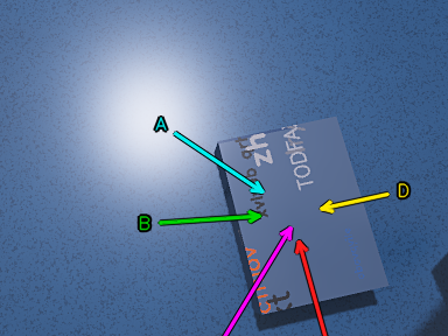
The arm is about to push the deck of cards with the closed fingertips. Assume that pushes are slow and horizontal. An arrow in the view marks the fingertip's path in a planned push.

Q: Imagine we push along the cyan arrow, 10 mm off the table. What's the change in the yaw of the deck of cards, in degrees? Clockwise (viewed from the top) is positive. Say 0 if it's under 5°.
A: 6
